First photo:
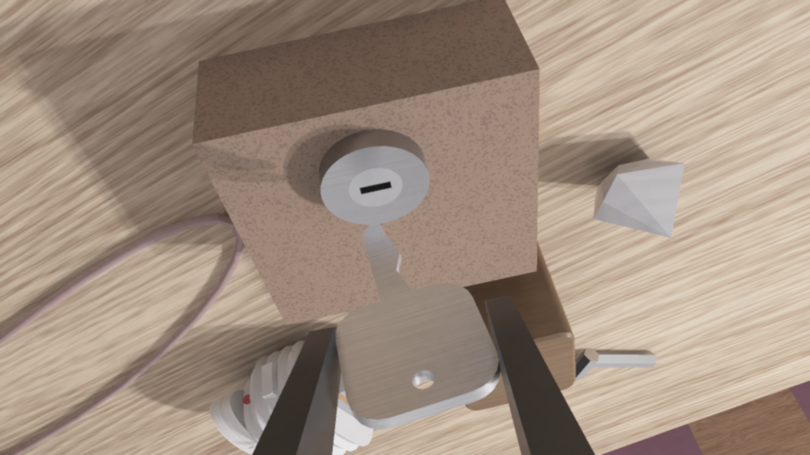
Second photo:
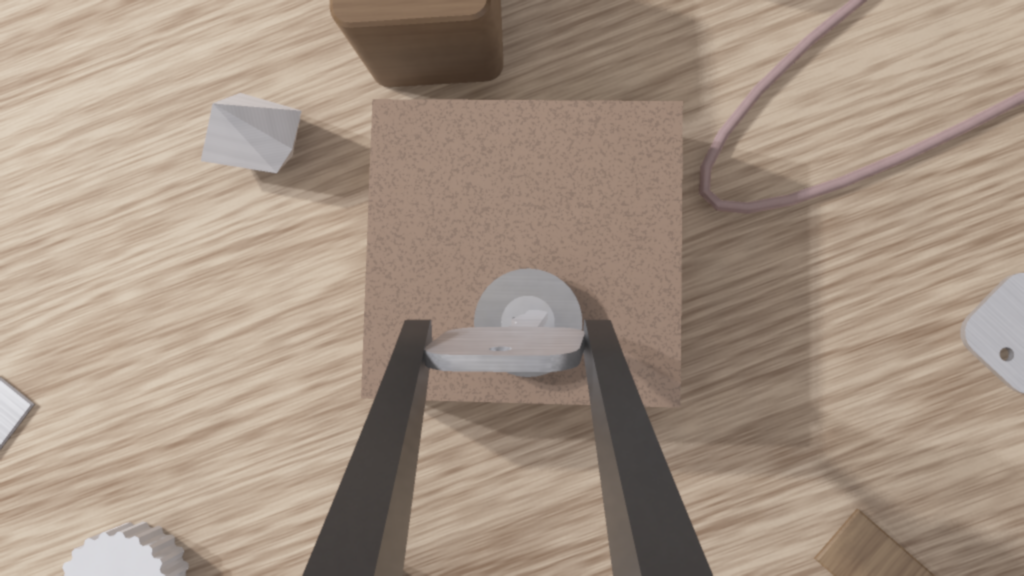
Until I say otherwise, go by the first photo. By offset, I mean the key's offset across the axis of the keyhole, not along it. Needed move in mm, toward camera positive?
2 mm
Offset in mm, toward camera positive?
-2 mm
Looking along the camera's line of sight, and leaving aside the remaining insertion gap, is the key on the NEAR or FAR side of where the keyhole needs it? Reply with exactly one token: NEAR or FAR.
FAR
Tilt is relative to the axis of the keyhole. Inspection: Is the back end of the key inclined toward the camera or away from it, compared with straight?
The back end is inclined 12° toward the camera.
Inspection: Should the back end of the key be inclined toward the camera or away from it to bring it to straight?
The back end should be inclined 12° away from the camera.
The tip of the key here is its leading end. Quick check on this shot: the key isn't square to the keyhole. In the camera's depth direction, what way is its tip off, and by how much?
Away from the camera, 12°
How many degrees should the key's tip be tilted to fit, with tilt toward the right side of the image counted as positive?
5°
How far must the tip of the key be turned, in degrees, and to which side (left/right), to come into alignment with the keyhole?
5 degrees, right
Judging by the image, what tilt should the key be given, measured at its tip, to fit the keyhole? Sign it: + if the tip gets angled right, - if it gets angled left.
5°
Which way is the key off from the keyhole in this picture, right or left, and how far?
Left, 2 mm
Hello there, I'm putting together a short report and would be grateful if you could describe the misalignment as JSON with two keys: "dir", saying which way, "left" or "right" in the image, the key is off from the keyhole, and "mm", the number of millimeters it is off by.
{"dir": "left", "mm": 2}
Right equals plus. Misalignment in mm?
-2 mm
